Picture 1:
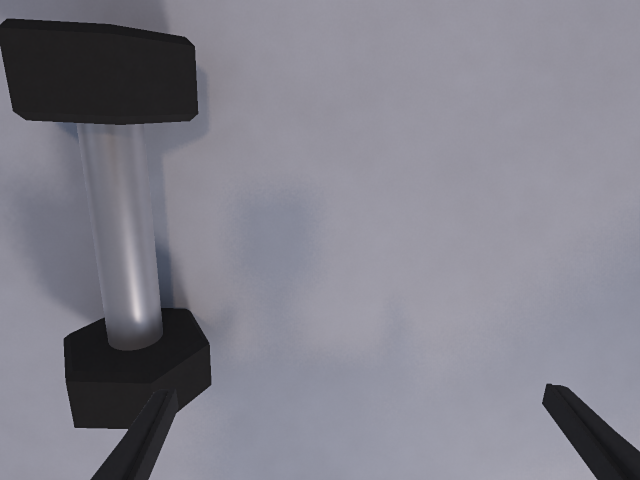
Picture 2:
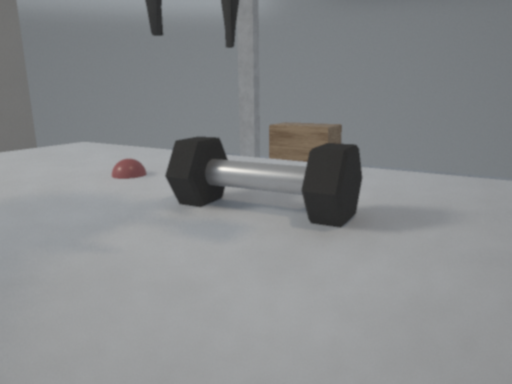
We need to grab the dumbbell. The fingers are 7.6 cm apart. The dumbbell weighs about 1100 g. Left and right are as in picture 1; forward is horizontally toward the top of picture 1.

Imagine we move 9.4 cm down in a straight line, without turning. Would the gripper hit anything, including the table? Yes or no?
No
